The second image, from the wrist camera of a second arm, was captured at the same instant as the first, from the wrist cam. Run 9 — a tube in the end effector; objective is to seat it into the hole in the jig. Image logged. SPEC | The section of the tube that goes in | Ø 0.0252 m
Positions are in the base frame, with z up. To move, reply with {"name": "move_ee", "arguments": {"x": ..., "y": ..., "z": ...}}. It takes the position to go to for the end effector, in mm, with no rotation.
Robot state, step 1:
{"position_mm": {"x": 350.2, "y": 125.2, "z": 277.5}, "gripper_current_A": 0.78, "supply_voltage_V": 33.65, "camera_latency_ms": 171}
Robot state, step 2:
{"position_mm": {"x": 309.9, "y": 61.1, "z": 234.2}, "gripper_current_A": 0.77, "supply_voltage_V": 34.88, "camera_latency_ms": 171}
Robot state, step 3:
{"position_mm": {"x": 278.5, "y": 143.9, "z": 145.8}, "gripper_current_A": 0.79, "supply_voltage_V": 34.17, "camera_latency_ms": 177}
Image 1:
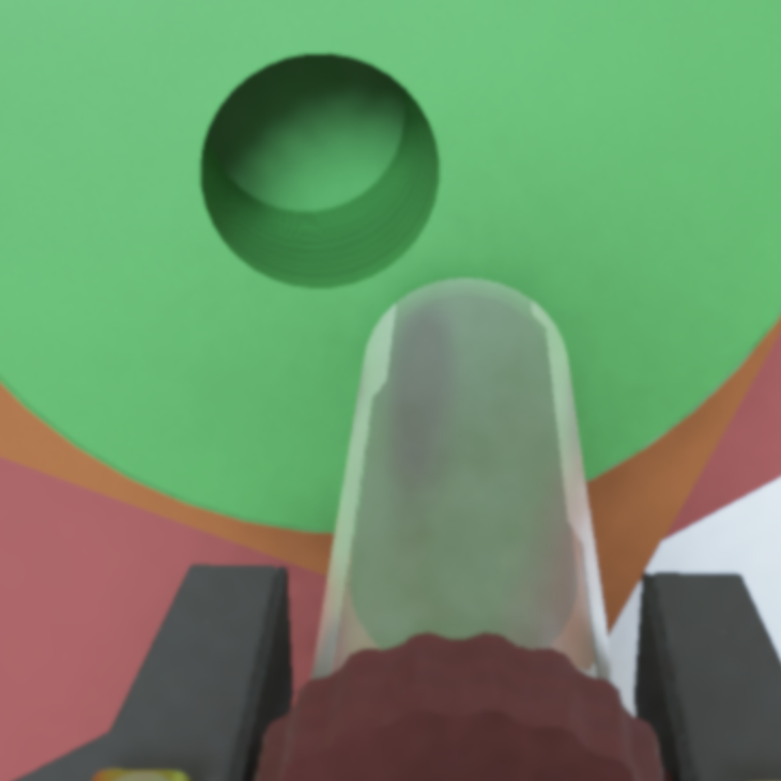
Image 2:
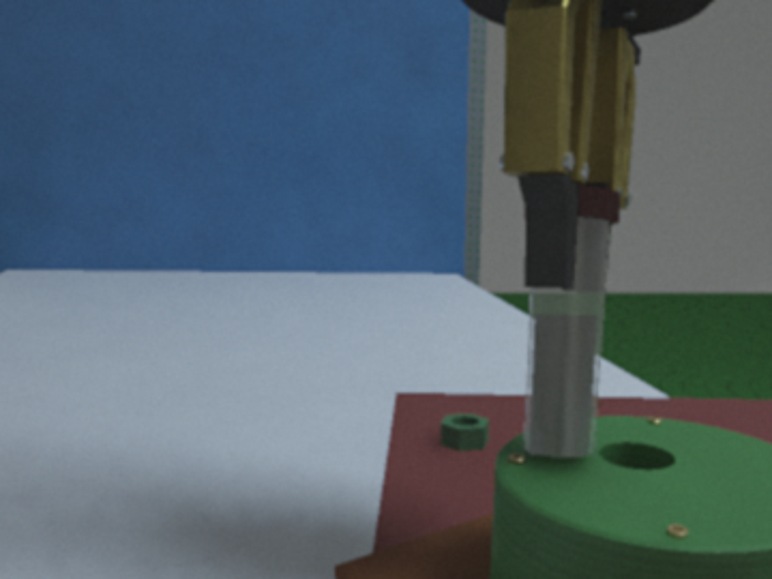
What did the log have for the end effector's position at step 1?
{"x": 350.2, "y": 125.2, "z": 277.5}
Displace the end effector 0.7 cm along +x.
{"name": "move_ee", "arguments": {"x": 285.5, "y": 143.9, "z": 145.8}}
